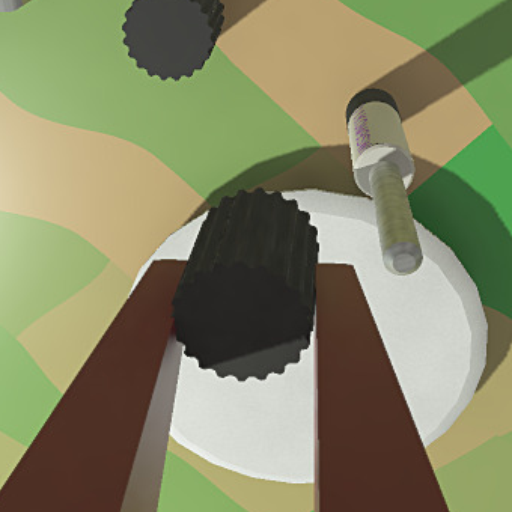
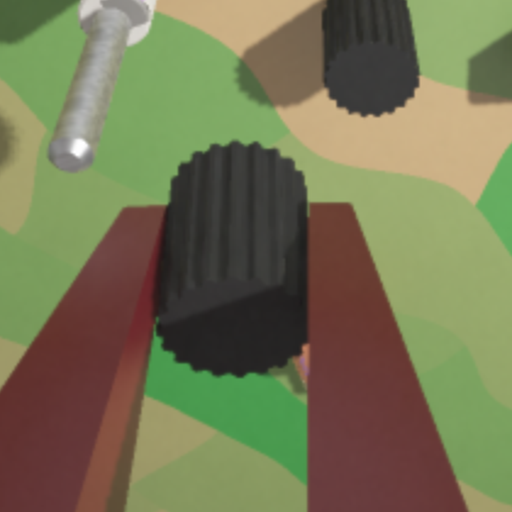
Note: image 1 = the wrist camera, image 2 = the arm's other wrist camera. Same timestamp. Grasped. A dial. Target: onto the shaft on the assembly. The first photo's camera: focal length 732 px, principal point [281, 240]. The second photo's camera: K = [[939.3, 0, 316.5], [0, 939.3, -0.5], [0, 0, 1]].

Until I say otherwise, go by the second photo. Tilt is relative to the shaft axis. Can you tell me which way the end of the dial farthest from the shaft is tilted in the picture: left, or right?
Right
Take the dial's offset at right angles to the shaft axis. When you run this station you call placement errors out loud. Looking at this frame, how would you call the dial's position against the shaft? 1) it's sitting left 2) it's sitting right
2
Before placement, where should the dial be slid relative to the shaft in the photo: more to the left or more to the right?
It should be slid more to the left.
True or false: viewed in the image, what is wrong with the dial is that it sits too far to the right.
True
